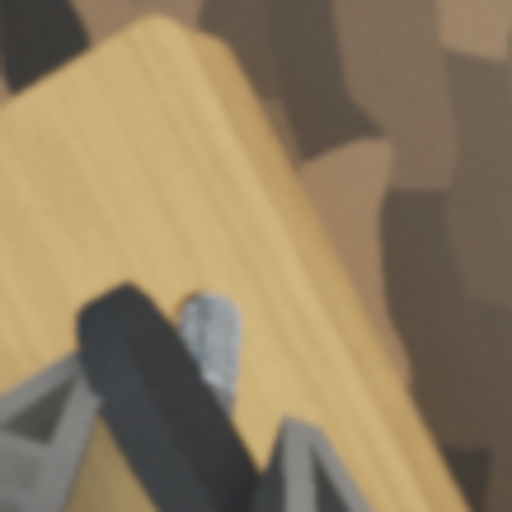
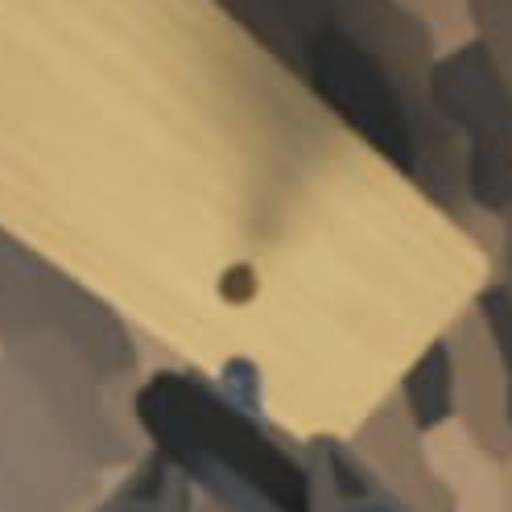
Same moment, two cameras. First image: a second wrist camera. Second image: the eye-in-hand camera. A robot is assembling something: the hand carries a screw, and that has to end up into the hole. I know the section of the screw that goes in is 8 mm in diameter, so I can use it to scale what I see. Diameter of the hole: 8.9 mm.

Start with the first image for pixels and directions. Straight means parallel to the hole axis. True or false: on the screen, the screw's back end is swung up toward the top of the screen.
False
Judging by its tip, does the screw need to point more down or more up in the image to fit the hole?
down
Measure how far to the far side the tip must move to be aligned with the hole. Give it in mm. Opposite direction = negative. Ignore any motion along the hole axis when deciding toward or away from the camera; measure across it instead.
10.6
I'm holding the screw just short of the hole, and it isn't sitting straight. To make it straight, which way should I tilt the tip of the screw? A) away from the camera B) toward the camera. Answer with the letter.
B
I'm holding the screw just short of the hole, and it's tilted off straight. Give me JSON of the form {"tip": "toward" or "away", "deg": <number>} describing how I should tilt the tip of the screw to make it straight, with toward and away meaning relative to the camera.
{"tip": "toward", "deg": 9}
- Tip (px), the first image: [211, 322]
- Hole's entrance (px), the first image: [199, 321]
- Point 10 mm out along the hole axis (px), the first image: [179, 327]
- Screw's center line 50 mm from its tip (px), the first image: [187, 485]
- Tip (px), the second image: [239, 376]
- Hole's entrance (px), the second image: [239, 284]
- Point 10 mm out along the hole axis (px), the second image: [254, 301]
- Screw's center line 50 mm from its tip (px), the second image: [239, 483]
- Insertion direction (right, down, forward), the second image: [-0.26, -0.47, 0.84]
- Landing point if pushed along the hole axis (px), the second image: [196, 317]
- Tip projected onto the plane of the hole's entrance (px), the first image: [267, 306]
